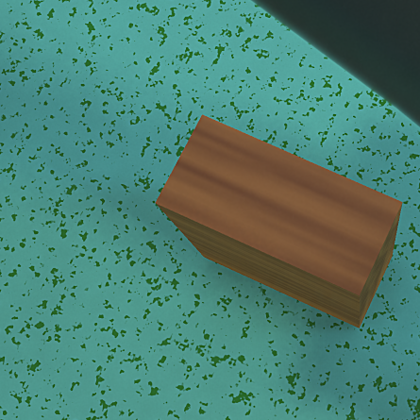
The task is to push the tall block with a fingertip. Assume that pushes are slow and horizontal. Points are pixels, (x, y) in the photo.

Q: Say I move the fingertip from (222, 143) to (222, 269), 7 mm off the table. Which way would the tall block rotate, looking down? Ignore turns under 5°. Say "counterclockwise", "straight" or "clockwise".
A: counterclockwise
